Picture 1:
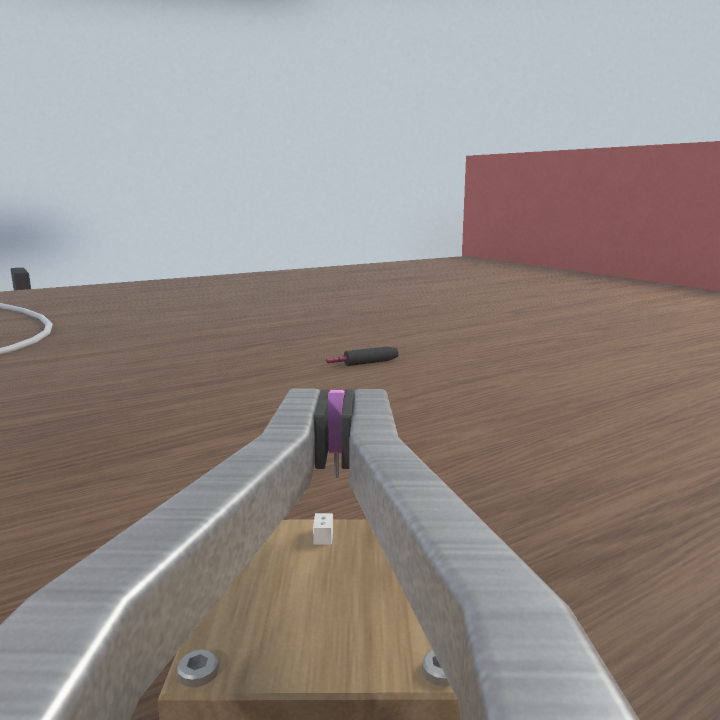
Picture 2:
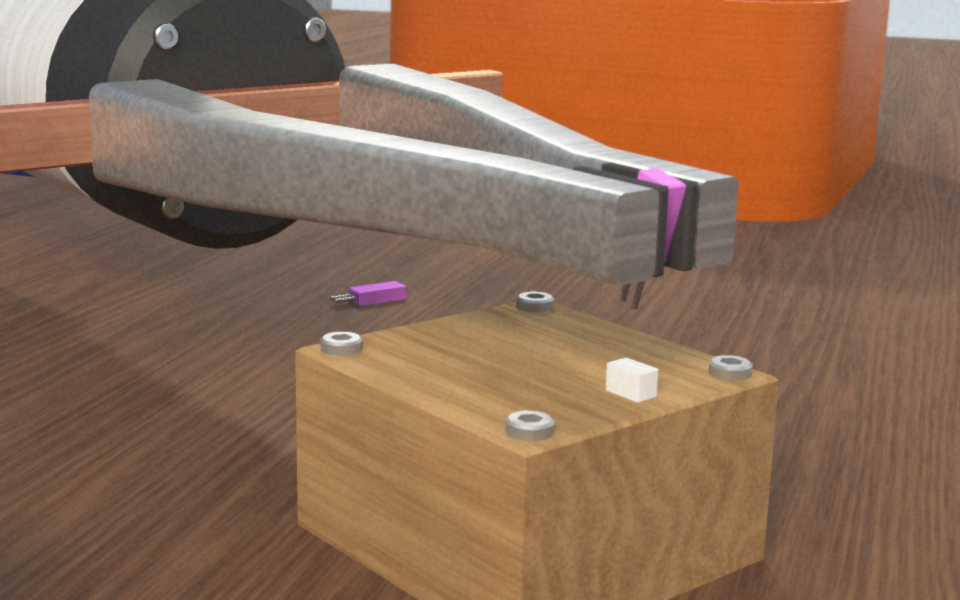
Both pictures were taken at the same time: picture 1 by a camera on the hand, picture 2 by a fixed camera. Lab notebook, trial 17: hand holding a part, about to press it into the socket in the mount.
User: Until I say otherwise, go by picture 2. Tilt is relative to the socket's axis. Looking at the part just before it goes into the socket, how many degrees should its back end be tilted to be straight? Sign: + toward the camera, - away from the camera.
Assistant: -10°
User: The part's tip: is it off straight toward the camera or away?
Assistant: Away, by 10°.
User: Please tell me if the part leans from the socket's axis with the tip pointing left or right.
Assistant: left
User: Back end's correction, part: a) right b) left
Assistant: b
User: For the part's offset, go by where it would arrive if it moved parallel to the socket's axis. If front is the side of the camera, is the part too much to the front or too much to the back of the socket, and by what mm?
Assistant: Too much to the front, 4 mm.
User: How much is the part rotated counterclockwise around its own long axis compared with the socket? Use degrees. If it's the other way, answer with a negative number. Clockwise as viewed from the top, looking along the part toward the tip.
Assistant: -1
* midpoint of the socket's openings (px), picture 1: (323, 520)
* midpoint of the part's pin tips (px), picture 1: (336, 476)
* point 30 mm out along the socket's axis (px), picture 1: (320, 404)
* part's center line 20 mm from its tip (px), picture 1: (336, 393)
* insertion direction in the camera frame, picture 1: [0.00, 0.96, 0.26]
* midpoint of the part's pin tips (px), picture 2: (628, 303)
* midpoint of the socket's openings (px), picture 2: (632, 366)
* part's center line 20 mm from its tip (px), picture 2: (662, 181)
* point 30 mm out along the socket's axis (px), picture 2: (643, 172)
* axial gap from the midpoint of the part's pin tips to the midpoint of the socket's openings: 11 mm
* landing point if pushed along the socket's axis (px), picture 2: (624, 373)
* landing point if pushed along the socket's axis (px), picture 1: (337, 516)
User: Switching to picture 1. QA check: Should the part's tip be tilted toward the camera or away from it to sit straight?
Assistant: The tip should be tilted 15° away from the camera.
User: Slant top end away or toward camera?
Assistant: toward
